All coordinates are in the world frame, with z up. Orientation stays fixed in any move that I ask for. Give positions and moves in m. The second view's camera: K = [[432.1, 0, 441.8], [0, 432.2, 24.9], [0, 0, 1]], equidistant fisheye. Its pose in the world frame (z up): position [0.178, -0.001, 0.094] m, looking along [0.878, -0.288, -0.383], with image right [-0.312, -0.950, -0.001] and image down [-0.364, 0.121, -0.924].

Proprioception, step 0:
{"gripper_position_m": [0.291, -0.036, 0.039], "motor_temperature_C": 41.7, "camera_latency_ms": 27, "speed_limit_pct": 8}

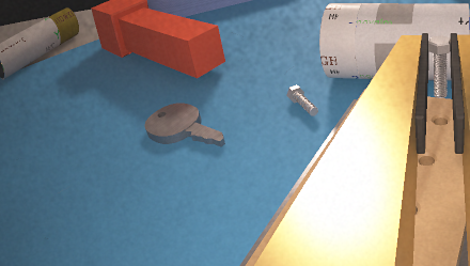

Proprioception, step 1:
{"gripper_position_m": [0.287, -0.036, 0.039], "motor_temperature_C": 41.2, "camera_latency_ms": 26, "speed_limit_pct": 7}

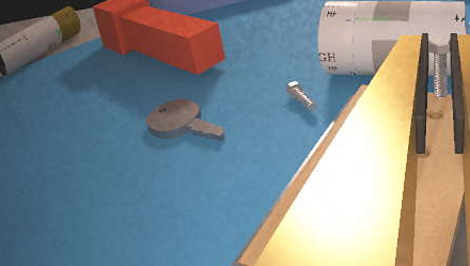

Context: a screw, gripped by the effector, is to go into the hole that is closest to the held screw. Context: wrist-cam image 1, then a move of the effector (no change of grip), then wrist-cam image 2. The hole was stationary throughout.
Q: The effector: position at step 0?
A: [0.291, -0.036, 0.039]
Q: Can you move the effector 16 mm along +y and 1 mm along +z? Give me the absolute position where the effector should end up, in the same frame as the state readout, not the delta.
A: [0.287, -0.020, 0.040]
